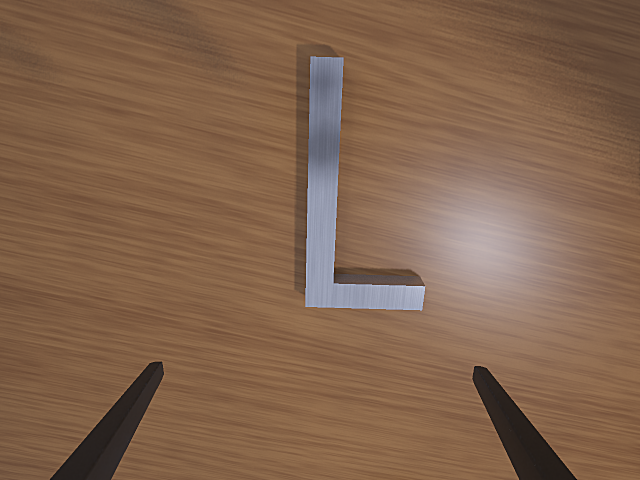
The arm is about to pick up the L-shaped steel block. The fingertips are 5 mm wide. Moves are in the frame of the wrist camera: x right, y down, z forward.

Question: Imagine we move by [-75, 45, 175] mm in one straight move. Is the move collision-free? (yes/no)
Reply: yes

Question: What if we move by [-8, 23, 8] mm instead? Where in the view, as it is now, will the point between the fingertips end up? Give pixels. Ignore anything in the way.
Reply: [289, 440]

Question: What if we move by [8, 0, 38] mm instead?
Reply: [341, 337]

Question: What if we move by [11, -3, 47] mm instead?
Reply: [347, 323]

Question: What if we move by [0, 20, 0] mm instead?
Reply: [318, 444]

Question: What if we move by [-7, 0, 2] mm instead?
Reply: [291, 367]

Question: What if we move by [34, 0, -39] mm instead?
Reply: [512, 440]

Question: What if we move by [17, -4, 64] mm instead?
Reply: [357, 313]
